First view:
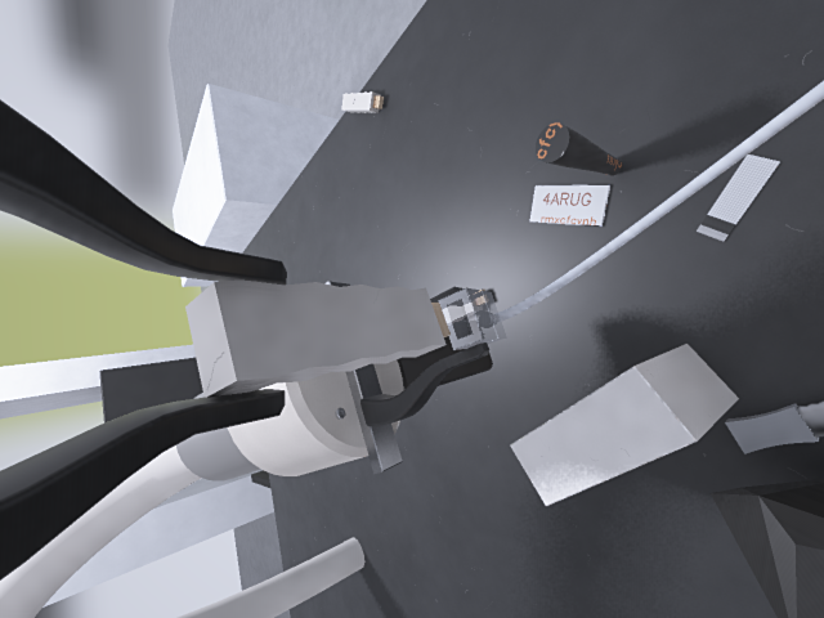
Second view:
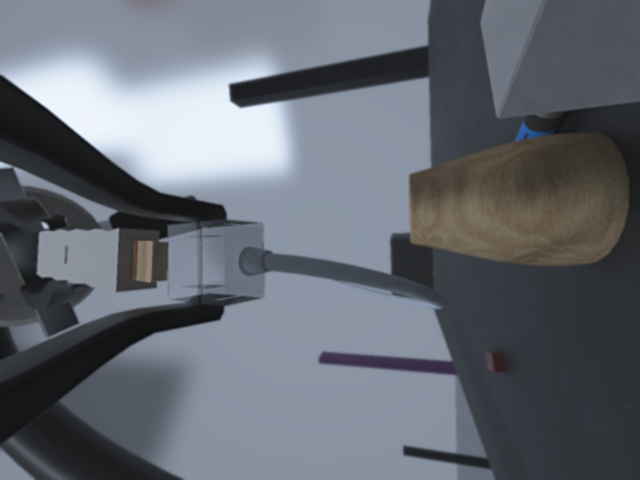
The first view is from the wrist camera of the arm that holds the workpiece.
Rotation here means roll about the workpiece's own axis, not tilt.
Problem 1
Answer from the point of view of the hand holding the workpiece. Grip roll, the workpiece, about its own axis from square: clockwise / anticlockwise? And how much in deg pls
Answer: 19° anticlockwise
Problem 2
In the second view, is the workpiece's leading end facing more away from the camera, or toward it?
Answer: toward
